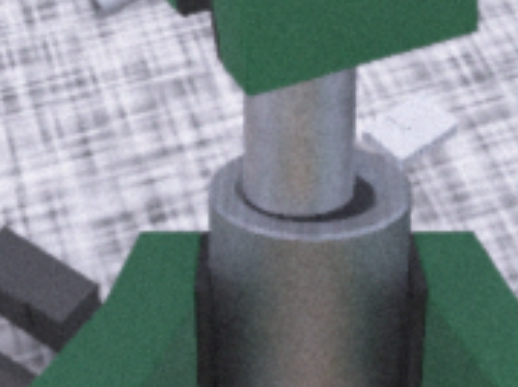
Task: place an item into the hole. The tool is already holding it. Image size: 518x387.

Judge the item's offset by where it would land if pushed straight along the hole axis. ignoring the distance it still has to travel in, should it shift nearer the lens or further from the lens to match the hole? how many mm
further from the lens, 2 mm

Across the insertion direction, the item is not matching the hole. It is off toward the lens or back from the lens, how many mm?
Toward the lens, 2 mm.

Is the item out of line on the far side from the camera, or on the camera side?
On the camera side, 2 mm.

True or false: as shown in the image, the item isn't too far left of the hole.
False
